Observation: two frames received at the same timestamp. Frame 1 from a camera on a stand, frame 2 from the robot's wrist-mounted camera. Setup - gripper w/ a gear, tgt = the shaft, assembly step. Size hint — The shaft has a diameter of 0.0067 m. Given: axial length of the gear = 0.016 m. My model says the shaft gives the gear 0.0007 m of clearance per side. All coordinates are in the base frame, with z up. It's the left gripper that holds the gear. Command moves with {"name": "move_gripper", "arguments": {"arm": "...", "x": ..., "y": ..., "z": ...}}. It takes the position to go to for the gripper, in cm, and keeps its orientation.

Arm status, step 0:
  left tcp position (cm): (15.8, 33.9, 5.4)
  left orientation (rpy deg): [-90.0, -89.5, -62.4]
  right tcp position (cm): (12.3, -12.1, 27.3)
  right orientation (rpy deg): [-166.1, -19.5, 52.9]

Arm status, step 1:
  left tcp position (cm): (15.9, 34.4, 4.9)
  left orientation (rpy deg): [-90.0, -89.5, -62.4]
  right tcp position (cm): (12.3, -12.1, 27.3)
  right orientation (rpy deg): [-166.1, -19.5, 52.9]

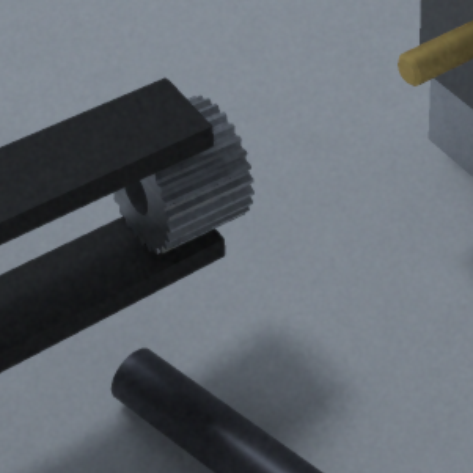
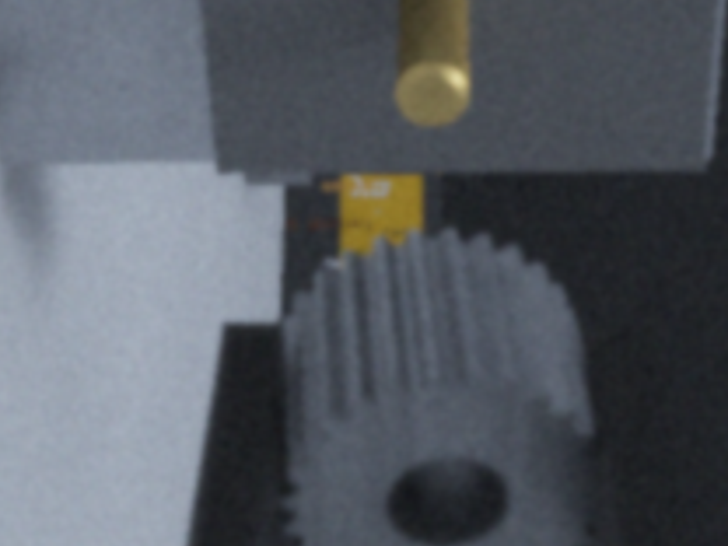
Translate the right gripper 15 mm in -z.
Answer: {"name": "move_gripper", "arguments": {"arm": "right", "x": 12.3, "y": -12.1, "z": 25.8}}
